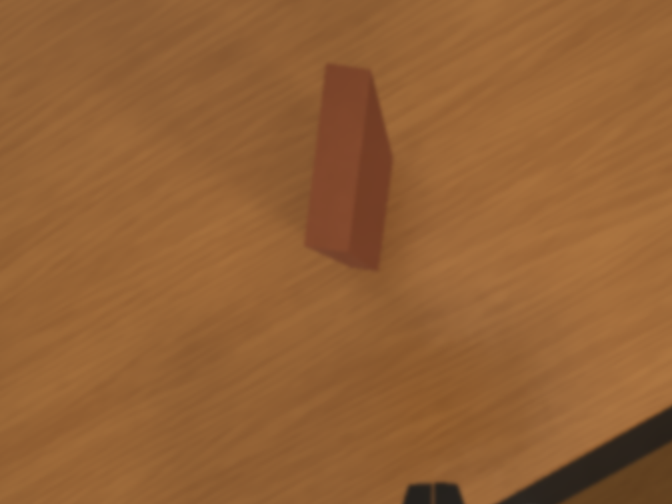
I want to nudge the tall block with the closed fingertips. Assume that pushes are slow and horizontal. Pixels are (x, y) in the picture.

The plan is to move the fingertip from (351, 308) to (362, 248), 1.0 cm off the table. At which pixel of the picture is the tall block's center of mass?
(358, 192)

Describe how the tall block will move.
It slides along with almost no turn.
